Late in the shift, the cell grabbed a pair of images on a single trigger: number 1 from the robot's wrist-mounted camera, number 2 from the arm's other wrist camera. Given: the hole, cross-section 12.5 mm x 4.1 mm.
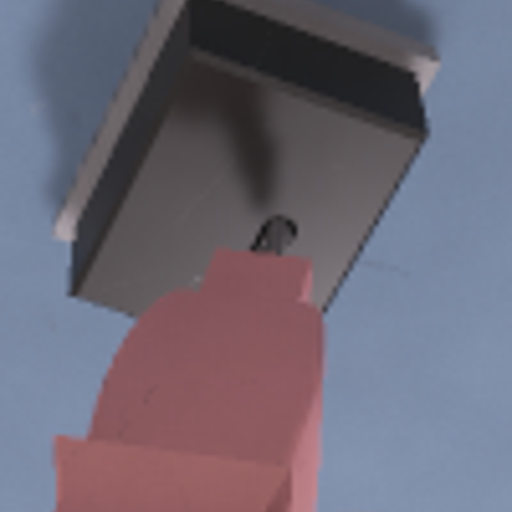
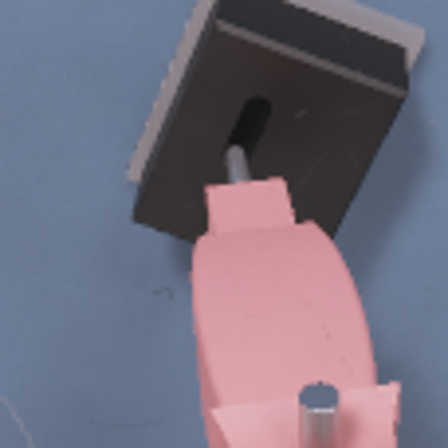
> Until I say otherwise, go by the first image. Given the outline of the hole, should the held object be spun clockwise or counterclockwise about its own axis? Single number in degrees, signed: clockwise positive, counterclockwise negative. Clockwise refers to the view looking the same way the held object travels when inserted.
+23
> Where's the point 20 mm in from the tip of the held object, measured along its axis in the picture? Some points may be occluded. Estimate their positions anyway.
(245, 356)
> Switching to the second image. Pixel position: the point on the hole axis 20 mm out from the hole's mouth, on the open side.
(236, 211)
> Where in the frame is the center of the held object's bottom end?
(236, 175)
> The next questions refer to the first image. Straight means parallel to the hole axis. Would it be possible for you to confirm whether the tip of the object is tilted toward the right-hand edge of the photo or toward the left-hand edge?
It is tilted toward the right-hand edge.
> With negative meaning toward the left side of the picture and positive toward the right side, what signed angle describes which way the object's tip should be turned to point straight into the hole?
-11°
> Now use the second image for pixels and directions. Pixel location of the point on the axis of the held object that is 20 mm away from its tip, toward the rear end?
(257, 269)
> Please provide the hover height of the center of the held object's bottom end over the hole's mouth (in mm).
6 mm
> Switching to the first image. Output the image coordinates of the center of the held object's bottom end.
(278, 260)
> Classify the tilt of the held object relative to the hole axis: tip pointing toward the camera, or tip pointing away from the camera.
away
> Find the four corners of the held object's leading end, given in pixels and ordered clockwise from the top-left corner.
(268, 219), (290, 222), (287, 300), (266, 297)
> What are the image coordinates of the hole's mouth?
(264, 257)
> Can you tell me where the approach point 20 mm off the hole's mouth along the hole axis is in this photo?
(270, 367)
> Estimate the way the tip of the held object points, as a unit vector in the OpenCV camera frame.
[0.21, -0.30, 0.93]
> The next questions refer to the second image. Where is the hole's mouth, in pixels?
(247, 132)
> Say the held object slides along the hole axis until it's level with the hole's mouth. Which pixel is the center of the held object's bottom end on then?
(238, 154)
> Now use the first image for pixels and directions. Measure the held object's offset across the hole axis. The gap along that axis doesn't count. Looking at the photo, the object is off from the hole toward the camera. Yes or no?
Yes
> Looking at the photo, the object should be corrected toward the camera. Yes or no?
No
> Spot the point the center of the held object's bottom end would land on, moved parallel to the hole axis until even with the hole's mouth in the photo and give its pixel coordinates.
(276, 231)
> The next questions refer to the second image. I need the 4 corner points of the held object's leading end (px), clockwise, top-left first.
(226, 147), (243, 145), (245, 202), (229, 204)
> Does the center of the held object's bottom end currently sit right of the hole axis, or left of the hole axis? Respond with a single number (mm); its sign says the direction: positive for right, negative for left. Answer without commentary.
-1
